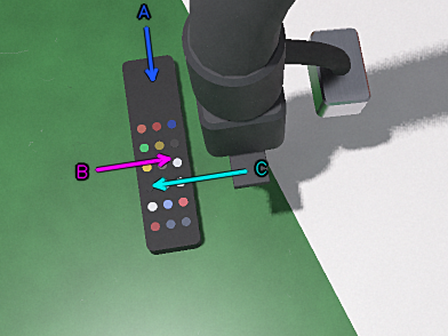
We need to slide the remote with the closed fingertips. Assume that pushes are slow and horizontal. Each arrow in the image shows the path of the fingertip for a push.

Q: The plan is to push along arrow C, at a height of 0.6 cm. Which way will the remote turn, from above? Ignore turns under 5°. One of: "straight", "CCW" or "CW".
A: CW
